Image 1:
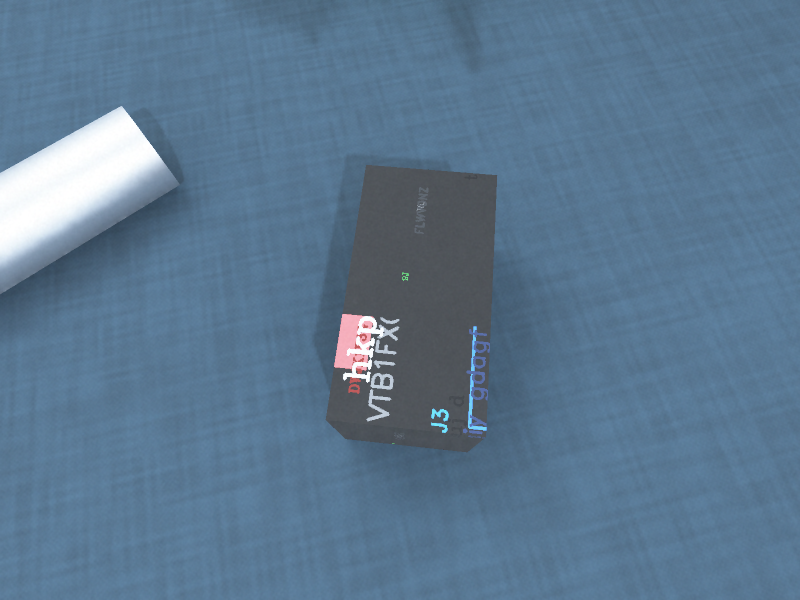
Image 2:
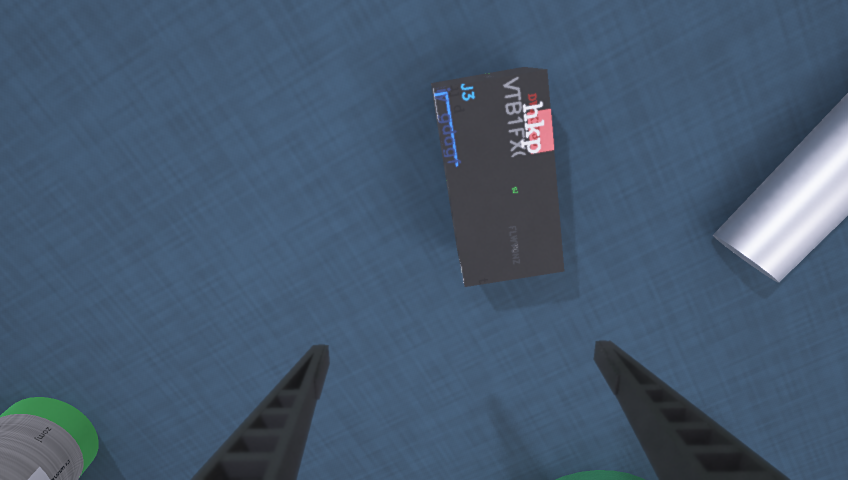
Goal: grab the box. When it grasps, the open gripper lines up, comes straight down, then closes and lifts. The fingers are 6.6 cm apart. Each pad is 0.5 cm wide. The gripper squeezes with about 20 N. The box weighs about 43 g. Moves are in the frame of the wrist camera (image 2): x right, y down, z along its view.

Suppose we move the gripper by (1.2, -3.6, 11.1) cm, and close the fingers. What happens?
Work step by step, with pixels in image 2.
Open fingertips: (399, 224) and (542, 222)
Their height above the table: 2.4 cm
Way in: a finger hits the box at (554, 243).
Answer: A finger hits the box on the way in.

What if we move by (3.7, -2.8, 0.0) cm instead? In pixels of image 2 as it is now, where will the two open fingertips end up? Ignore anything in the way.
(479, 242) and (744, 239)

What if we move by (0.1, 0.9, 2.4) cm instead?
(348, 368) and (572, 364)
